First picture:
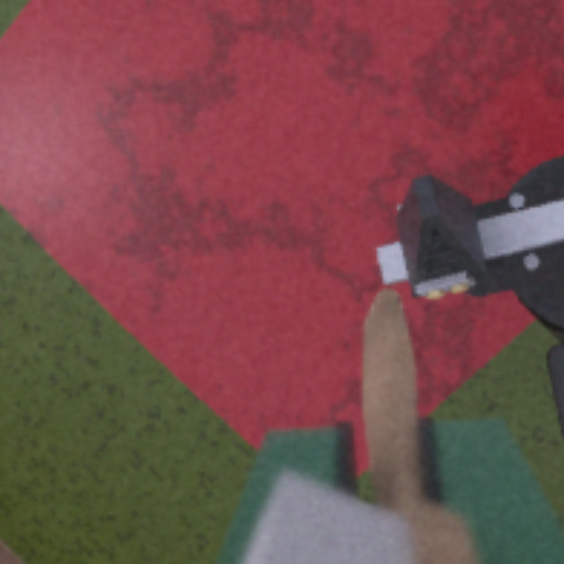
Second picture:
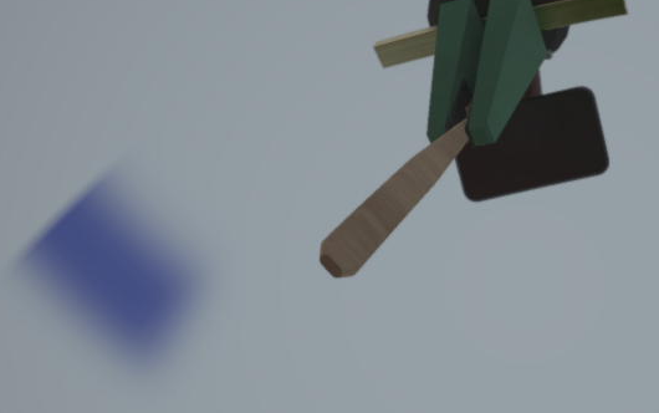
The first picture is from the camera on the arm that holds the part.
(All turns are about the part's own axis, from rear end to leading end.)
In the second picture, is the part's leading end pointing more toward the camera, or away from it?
toward

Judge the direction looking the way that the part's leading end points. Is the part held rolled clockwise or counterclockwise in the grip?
clockwise

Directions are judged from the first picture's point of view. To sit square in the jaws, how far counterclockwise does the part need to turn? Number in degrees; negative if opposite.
27

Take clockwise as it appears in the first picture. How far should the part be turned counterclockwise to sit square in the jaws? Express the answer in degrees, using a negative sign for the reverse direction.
27

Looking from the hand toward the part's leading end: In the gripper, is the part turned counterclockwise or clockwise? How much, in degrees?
27° clockwise
